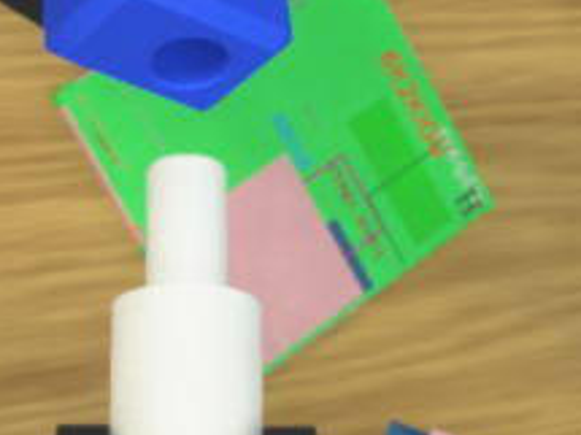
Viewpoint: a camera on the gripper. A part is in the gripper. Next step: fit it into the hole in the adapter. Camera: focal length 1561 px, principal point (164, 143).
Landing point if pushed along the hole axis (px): (178, 72)
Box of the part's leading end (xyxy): [149, 154, 223, 184]
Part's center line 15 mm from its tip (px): (186, 309)
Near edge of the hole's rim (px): (187, 40)
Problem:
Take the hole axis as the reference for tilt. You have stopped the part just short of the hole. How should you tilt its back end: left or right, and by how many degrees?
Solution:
Right, 4.5°
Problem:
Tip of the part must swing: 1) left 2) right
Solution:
1
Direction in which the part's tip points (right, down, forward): [0.01, -0.91, 0.41]
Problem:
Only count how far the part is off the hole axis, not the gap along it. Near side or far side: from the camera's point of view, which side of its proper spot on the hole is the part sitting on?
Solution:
Far side
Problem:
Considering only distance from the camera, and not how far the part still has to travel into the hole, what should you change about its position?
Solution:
Move it closer to the camera
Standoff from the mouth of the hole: 12 mm
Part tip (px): (186, 169)
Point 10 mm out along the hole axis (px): (196, 142)
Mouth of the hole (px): (189, 64)
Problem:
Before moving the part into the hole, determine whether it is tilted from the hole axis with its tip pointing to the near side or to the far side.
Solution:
Near side
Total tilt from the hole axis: 10.6°
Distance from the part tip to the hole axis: 2 mm
